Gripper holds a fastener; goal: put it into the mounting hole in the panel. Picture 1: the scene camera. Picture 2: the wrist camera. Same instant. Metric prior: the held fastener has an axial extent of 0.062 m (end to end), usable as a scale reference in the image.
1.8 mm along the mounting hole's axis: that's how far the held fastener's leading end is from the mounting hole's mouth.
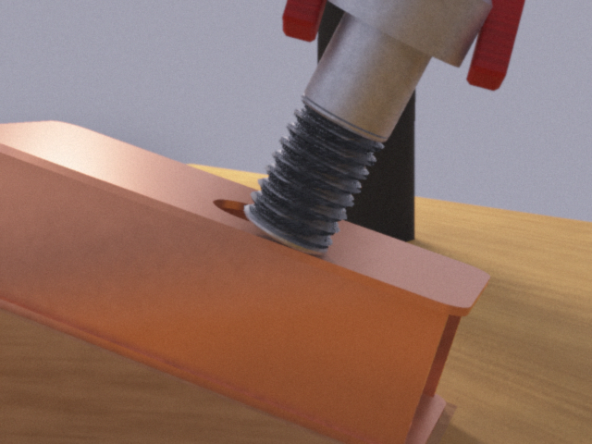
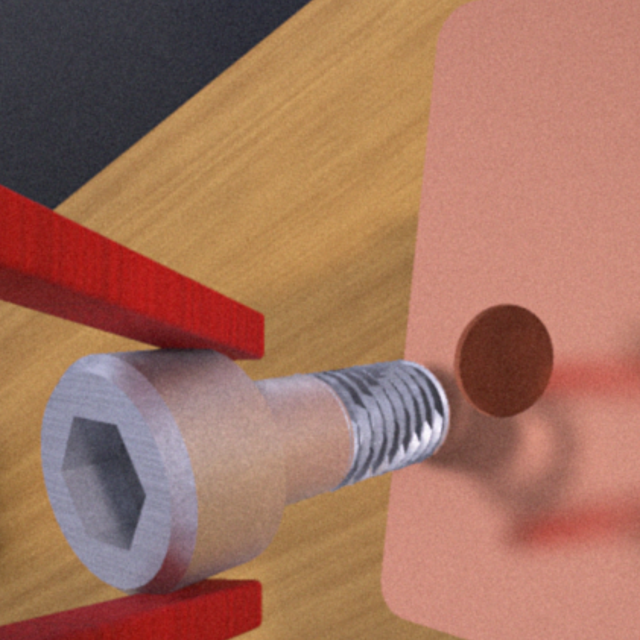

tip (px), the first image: (284, 232)
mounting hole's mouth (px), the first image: (256, 214)
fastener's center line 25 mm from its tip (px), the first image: (340, 125)
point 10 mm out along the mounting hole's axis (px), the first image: (270, 172)
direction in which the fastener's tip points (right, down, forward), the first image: [-0.45, 0.86, 0.22]
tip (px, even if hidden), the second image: (410, 411)
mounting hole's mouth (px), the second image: (501, 361)
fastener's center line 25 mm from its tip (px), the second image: (316, 432)
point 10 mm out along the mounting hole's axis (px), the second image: (472, 355)
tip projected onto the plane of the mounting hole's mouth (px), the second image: (415, 411)
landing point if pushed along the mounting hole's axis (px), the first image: (281, 240)

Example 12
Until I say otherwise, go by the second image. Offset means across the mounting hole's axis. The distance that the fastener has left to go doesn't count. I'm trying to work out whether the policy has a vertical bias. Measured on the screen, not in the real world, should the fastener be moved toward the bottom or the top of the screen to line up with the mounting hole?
Top

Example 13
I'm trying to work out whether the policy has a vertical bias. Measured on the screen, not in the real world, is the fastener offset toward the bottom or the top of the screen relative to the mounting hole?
Bottom

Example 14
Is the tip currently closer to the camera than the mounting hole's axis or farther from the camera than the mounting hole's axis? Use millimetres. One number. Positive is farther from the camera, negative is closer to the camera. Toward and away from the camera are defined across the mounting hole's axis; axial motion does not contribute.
17.6

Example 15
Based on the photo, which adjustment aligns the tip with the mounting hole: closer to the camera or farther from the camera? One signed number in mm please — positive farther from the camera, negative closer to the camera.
-17.6

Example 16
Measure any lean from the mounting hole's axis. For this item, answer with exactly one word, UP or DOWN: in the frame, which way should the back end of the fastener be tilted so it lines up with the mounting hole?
UP
